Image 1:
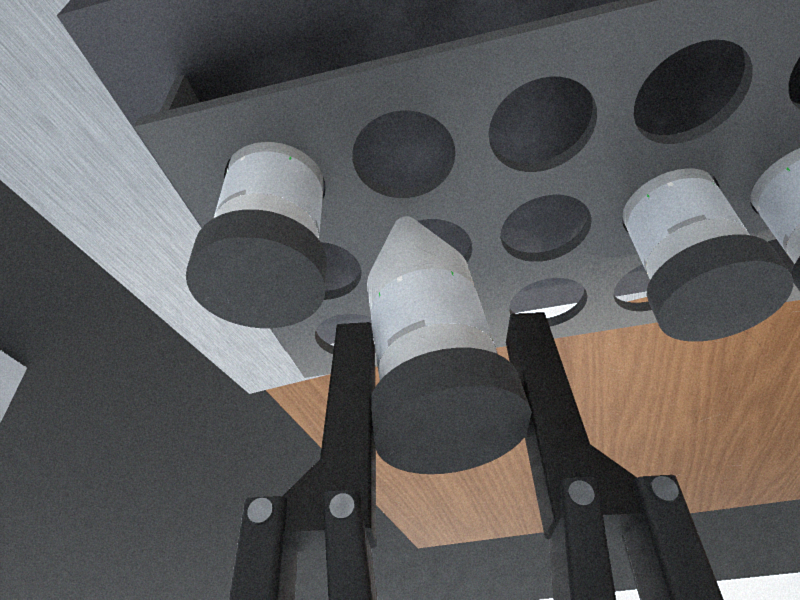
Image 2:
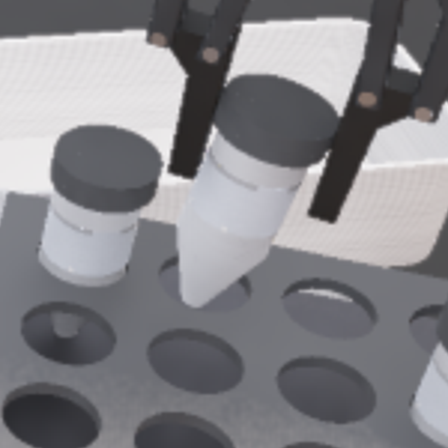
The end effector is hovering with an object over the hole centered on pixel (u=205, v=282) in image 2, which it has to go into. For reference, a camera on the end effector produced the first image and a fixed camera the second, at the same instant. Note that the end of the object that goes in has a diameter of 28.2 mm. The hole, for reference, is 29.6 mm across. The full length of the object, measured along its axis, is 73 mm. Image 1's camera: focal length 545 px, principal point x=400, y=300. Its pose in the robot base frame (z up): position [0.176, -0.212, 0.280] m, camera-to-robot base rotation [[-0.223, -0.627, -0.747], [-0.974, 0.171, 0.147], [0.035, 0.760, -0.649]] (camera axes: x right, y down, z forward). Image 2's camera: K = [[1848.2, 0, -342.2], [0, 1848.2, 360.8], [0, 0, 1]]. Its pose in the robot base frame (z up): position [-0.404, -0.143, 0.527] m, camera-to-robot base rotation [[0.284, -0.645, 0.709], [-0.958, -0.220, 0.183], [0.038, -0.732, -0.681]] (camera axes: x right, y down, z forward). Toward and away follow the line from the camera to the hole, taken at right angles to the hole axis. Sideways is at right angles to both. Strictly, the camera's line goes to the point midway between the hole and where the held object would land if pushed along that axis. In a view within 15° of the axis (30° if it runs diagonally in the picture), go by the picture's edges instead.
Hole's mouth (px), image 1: x=403, y=157
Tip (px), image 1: x=405, y=225
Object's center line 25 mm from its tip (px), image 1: x=418, y=280
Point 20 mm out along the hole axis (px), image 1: x=406, y=202
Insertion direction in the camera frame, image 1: [-0.04, -0.76, 0.65]
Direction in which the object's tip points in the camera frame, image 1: [-0.13, -0.70, 0.70]
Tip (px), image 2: x=192, y=300
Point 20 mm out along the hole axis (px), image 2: x=220, y=233
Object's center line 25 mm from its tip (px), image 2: x=221, y=237
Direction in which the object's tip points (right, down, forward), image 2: [-0.16, 0.74, 0.66]
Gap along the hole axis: 7.1 mm
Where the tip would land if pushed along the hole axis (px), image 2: x=187, y=317
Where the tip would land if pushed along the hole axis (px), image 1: x=404, y=210
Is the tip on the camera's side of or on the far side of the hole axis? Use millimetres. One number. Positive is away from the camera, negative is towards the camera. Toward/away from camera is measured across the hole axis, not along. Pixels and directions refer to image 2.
-19.6
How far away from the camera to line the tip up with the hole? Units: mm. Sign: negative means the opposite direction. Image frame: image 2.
19.6
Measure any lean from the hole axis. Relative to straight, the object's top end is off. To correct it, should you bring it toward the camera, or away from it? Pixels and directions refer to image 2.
toward
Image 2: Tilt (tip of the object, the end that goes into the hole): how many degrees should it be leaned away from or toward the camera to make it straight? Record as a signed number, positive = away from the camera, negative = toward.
4°
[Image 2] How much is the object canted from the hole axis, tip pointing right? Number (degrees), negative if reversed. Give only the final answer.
-6
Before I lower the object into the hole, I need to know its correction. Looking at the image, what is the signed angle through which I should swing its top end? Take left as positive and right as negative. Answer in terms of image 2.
6°
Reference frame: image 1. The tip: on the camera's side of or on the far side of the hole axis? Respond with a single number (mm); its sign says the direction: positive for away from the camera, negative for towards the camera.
19.7
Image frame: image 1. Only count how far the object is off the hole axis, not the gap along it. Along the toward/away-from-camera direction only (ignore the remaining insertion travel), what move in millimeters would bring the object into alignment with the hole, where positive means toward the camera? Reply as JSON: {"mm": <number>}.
{"mm": 19.7}
